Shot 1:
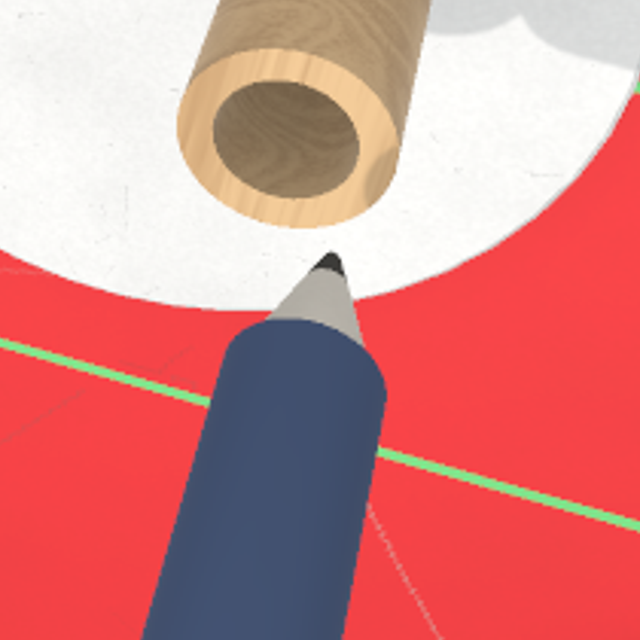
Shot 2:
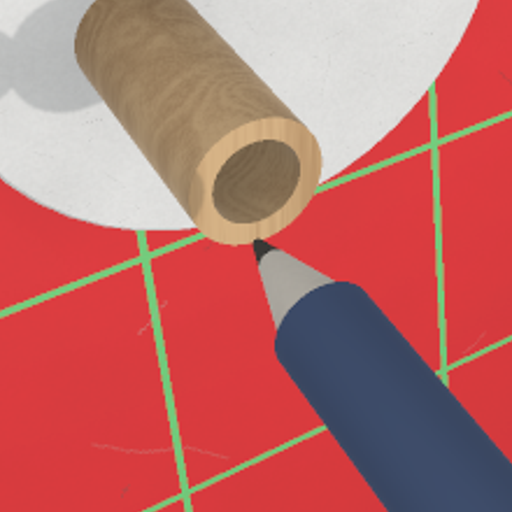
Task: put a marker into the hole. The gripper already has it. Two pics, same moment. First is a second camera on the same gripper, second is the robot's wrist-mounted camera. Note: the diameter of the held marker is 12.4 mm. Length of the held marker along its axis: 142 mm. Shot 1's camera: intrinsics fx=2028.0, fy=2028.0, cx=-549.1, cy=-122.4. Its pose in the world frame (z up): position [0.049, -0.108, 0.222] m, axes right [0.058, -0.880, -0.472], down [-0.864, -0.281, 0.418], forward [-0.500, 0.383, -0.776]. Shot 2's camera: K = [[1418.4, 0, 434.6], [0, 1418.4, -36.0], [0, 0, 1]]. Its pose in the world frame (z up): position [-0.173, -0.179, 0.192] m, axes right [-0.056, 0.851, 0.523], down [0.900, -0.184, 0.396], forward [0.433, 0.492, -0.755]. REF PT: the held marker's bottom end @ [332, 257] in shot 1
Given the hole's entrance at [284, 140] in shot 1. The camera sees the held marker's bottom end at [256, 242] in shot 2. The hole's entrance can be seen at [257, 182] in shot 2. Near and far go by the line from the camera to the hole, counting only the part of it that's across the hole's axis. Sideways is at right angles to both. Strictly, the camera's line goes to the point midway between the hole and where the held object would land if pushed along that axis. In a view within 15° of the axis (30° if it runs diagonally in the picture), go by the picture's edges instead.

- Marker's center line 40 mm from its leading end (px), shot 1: [258, 568]
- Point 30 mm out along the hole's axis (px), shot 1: [229, 328]
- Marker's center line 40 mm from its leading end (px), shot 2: [423, 455]
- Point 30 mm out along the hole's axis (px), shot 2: [366, 312]
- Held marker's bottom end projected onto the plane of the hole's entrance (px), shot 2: [212, 185]
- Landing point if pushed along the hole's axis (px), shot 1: [352, 175]

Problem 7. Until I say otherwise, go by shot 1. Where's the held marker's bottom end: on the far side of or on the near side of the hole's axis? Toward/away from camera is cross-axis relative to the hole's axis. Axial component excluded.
Far side

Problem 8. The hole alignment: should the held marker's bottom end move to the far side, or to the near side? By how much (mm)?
Near side, 1.7 mm
